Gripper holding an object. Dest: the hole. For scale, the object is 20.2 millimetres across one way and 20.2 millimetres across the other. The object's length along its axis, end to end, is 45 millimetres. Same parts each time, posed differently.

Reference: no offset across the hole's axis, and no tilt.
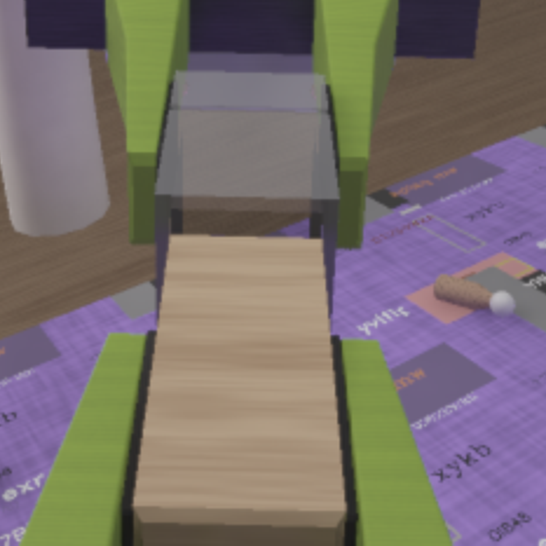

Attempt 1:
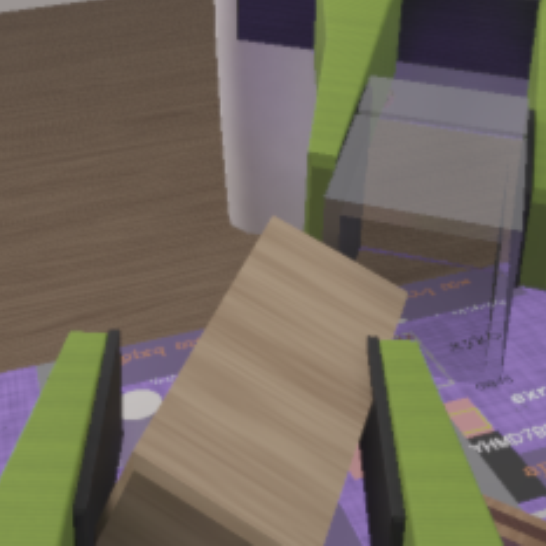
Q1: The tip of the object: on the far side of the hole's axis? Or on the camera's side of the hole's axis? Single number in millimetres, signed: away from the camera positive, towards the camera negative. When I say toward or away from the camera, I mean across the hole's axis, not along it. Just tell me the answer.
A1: 5.4

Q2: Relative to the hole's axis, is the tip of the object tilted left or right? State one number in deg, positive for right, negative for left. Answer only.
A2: 4.1

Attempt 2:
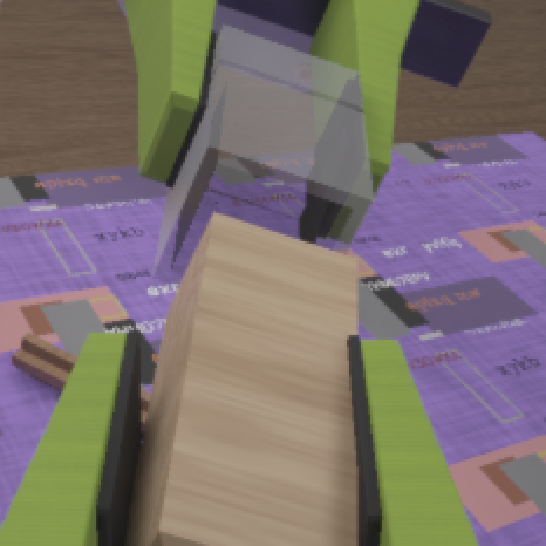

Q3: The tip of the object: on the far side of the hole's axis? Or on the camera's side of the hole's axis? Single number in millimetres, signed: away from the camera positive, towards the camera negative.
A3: -2.1

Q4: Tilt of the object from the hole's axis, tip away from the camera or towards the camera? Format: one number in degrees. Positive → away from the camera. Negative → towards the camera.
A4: -6.3

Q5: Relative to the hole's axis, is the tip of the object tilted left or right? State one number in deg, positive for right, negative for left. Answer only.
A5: 3.0

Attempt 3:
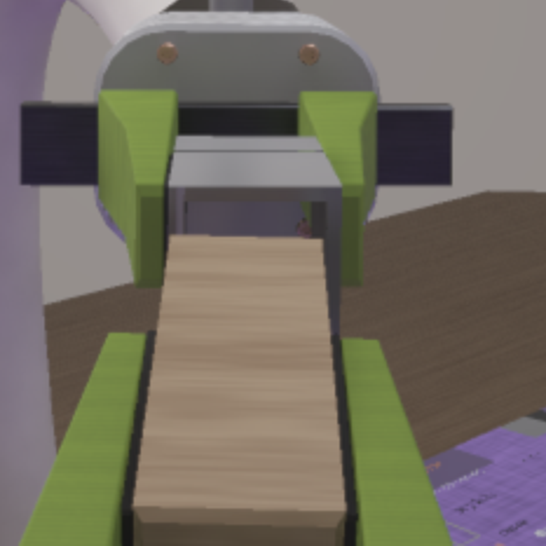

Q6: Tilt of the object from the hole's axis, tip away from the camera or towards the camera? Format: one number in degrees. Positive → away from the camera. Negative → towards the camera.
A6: -18.9

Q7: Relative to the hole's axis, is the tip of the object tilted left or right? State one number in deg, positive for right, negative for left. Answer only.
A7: 4.8

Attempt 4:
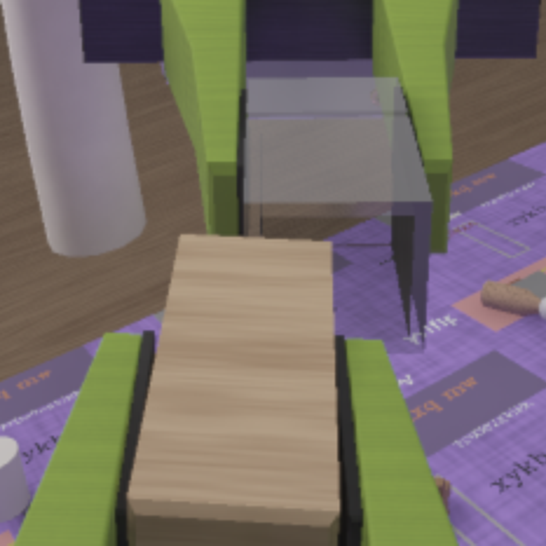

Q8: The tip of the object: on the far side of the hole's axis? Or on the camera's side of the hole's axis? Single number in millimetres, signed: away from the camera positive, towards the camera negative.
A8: 0.5

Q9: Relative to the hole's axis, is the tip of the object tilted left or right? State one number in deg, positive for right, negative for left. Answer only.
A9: 2.5

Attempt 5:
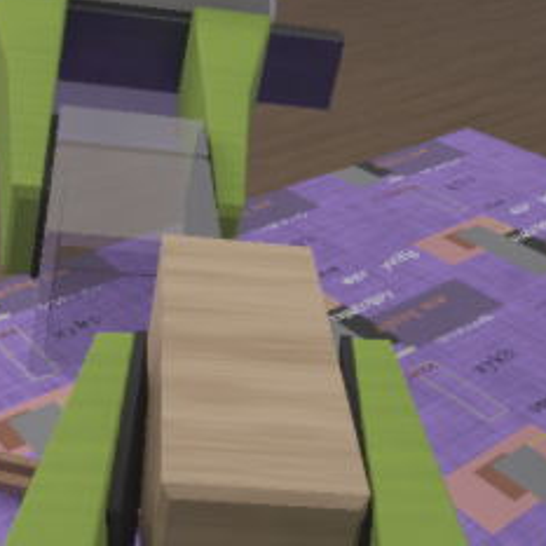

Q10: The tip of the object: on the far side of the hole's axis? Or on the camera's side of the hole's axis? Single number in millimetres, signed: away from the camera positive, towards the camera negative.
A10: -7.6

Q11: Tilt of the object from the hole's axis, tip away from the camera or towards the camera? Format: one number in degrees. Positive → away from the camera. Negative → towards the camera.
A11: 3.1

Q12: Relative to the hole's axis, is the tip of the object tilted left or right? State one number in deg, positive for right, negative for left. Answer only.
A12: 2.0

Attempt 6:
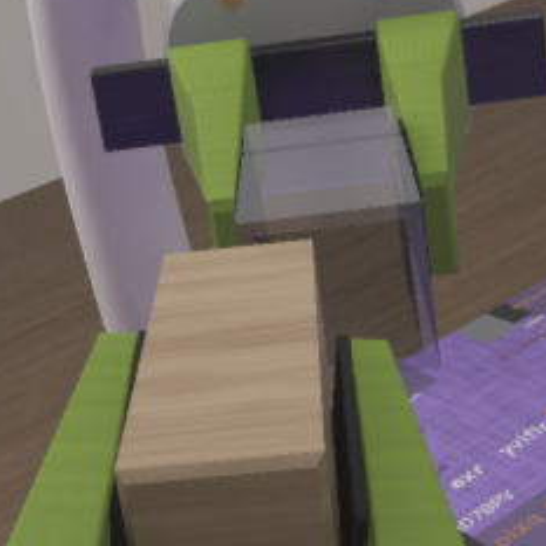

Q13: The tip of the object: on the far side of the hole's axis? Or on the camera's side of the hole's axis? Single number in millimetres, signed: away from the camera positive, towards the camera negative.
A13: 1.7

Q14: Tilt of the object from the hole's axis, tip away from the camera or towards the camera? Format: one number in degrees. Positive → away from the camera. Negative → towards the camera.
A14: 0.0

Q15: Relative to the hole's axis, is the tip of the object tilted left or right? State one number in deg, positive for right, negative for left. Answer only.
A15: -0.2

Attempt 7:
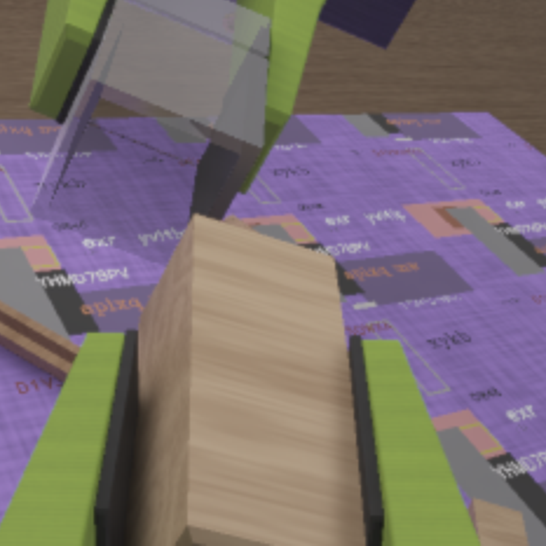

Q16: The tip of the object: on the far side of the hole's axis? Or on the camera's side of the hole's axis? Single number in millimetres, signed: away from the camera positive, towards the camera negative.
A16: 8.0

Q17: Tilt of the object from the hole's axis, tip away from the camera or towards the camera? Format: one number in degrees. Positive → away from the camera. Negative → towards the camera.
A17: -1.9

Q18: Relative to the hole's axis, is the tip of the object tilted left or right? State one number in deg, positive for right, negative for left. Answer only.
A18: -4.8
